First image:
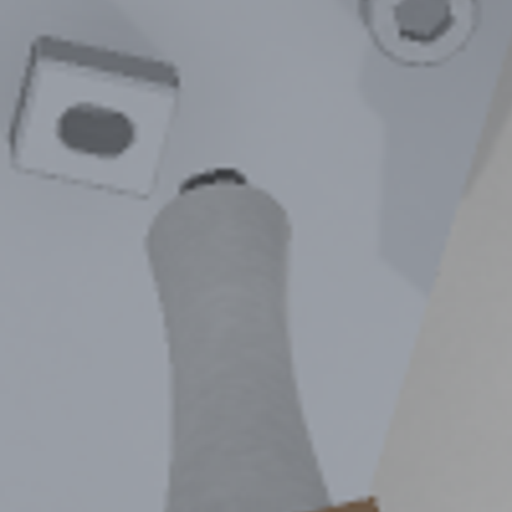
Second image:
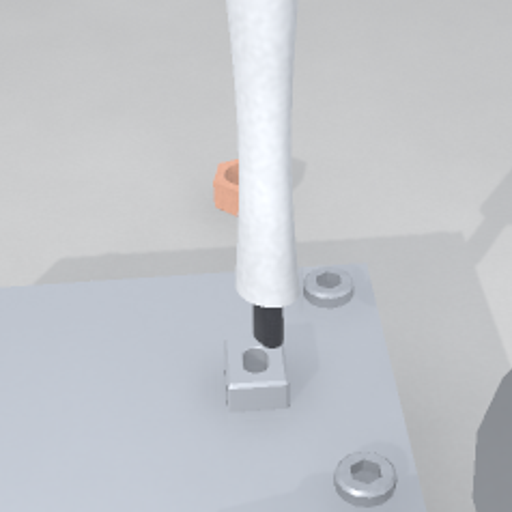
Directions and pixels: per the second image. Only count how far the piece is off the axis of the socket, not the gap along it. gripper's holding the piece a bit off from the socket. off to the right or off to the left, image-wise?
to the right

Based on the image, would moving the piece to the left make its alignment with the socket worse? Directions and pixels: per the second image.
No

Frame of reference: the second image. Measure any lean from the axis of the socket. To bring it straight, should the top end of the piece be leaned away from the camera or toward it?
Lean it 3 degrees toward the camera.

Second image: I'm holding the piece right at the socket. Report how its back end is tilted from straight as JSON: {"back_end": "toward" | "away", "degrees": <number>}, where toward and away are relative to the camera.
{"back_end": "away", "degrees": 3}

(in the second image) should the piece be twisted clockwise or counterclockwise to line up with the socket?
clockwise

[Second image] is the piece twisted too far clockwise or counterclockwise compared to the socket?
counterclockwise

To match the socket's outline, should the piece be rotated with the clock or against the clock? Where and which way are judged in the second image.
with

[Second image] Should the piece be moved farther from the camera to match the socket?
Yes

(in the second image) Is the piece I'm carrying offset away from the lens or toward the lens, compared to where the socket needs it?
It's offset toward the lens.

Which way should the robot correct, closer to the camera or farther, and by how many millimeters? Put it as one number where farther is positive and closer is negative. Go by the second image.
+5.5 mm
